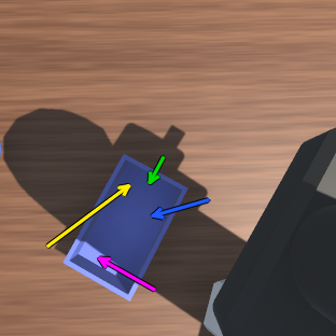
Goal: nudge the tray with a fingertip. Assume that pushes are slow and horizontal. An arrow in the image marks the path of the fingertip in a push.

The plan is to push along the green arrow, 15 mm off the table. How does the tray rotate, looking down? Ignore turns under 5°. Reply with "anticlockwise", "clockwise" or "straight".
straight
